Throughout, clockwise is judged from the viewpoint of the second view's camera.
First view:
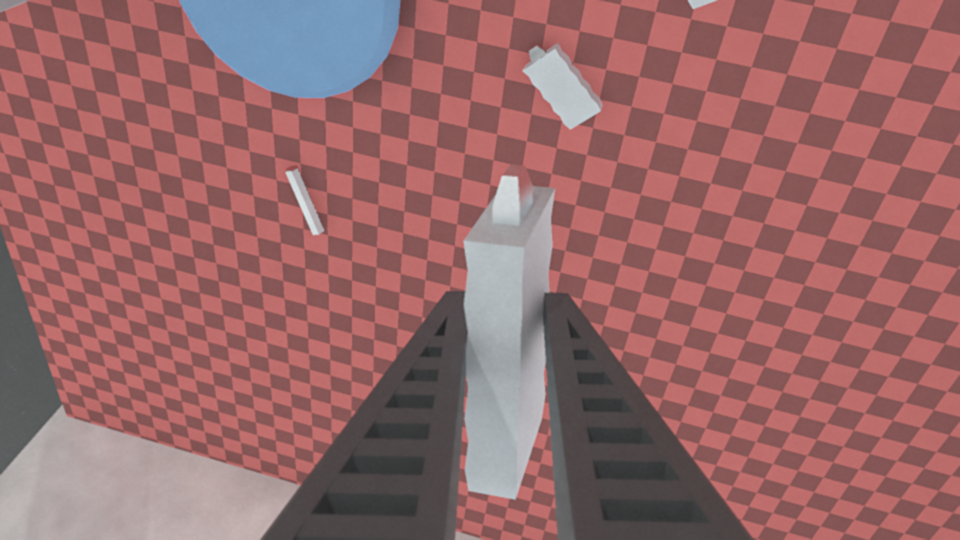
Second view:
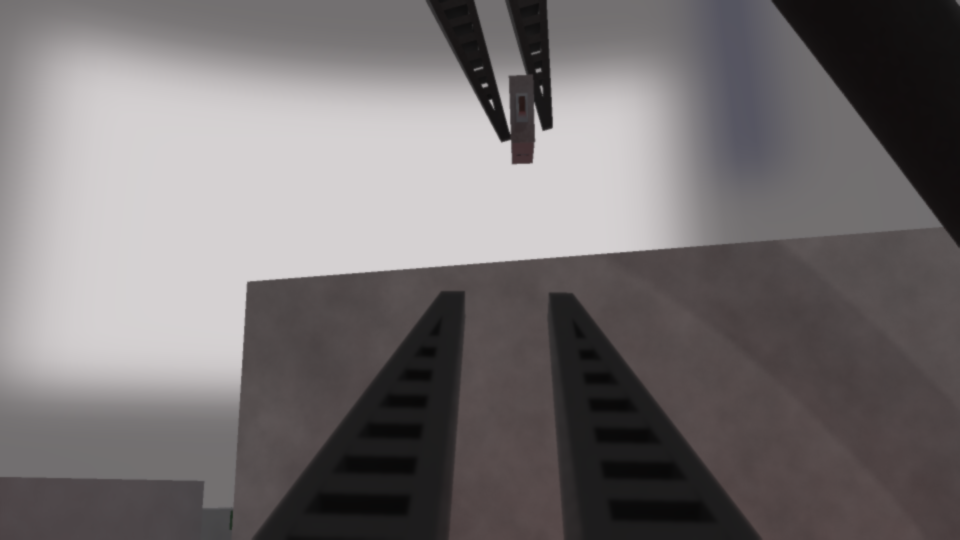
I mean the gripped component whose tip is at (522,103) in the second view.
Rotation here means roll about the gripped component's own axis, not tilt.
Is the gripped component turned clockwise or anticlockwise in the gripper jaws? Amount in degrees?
Clockwise, 13°
